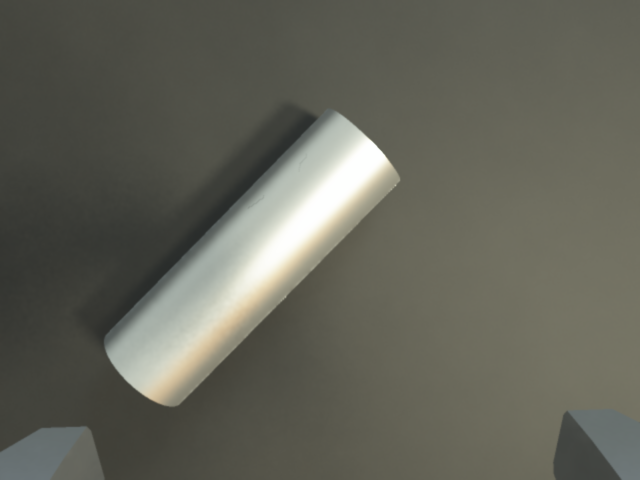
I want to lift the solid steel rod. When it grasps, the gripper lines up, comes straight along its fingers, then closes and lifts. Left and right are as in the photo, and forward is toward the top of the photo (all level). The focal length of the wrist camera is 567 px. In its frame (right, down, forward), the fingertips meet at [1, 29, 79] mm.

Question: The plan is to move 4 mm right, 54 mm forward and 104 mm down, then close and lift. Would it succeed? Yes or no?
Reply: No
